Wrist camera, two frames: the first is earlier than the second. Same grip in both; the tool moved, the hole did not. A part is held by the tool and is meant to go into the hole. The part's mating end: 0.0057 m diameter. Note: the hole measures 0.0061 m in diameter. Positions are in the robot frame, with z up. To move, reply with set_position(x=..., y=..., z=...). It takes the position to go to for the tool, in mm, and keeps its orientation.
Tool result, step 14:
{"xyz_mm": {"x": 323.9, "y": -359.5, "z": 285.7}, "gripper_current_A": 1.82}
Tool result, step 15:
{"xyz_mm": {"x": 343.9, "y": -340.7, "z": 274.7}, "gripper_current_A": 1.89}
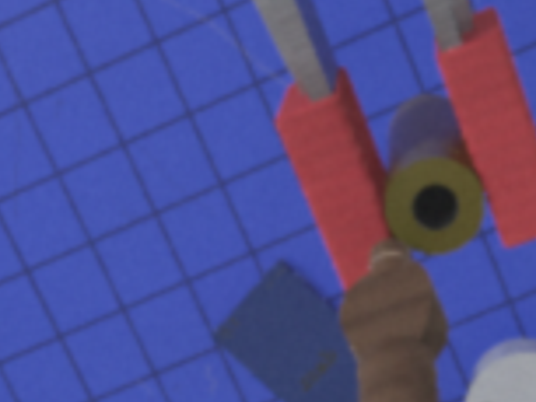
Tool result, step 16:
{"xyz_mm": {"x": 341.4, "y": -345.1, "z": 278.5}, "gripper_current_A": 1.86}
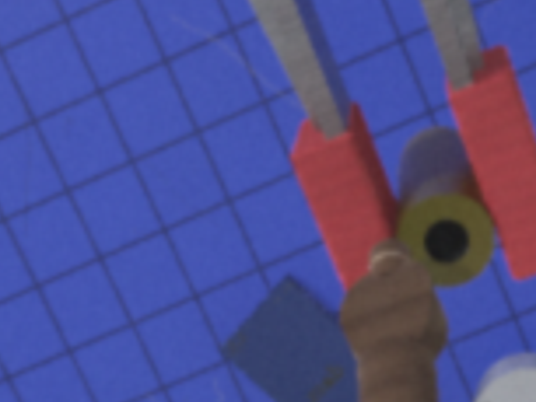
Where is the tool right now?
{"x": 341.4, "y": -345.1, "z": 278.5}
